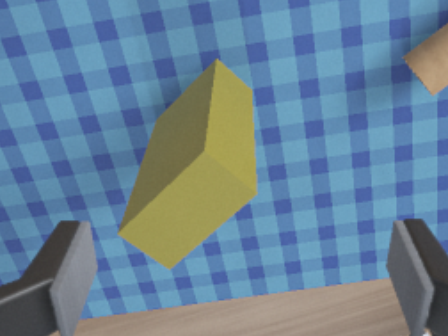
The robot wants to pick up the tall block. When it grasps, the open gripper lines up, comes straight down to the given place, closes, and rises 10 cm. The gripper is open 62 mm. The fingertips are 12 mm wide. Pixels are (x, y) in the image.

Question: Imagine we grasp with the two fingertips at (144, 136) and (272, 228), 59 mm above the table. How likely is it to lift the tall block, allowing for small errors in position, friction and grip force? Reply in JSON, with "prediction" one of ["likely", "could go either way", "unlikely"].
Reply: {"prediction": "likely"}
